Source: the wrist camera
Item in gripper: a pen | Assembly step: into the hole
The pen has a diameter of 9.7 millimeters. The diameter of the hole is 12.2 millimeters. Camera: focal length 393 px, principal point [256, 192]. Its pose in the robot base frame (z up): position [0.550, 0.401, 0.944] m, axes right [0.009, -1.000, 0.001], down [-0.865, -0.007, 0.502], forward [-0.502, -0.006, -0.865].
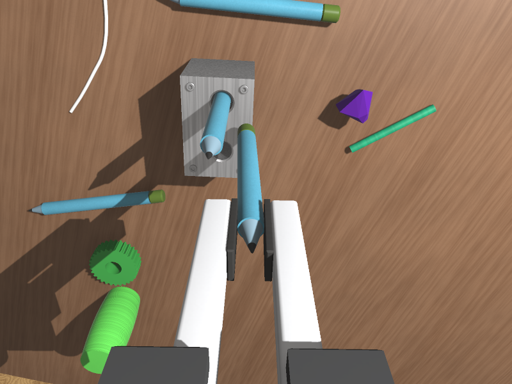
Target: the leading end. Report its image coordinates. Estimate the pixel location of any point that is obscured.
[246, 131]

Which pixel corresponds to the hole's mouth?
[221, 151]

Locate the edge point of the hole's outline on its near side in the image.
[222, 141]

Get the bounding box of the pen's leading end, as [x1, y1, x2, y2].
[239, 124, 253, 137]

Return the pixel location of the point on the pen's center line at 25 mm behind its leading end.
[247, 149]

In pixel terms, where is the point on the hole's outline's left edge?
[211, 149]

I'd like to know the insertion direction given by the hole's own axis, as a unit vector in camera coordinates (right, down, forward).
[0.00, -0.50, 0.86]

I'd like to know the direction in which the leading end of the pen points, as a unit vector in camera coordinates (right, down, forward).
[-0.04, -0.50, 0.86]

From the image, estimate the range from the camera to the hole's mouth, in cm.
23.5 cm

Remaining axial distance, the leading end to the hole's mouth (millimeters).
8.0 mm

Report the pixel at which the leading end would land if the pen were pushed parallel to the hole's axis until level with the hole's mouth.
[246, 126]

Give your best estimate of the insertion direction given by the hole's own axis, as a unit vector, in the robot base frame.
[0.00, 0.00, -1.00]

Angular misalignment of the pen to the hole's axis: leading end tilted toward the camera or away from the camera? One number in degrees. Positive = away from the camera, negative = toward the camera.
0

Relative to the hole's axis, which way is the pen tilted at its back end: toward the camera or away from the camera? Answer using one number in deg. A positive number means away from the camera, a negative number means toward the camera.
0

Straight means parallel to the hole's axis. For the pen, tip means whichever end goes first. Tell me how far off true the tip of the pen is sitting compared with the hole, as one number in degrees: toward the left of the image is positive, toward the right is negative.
2°

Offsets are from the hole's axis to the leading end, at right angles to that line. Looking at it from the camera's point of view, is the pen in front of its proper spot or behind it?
front

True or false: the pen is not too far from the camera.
True

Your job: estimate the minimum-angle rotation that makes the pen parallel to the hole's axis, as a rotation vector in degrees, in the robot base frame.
[-2, 0, 0]

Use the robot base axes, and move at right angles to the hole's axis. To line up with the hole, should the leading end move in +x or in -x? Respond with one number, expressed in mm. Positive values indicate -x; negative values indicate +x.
15.9

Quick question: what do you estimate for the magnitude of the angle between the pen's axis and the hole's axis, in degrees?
2
